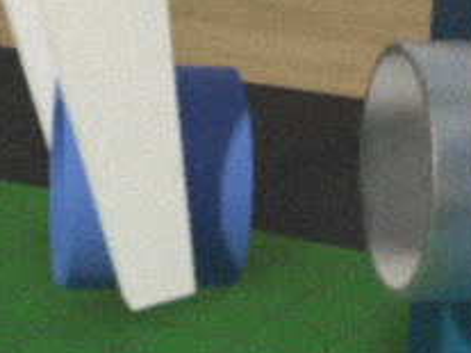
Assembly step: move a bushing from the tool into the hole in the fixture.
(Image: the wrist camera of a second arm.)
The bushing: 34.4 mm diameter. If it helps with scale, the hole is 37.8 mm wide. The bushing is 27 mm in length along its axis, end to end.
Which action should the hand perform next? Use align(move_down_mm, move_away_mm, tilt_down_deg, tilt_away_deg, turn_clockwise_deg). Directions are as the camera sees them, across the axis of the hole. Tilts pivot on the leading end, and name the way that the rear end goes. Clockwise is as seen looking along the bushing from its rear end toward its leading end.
align(-1.0, -0.2, 0, 0, 0)
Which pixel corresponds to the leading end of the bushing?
[230, 175]
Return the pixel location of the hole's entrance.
[393, 169]
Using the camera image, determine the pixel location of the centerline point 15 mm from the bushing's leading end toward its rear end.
[134, 176]
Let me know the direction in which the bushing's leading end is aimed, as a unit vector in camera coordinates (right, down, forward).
[0.97, 0.02, 0.22]
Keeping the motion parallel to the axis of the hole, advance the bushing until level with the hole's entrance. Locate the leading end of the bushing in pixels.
[392, 175]
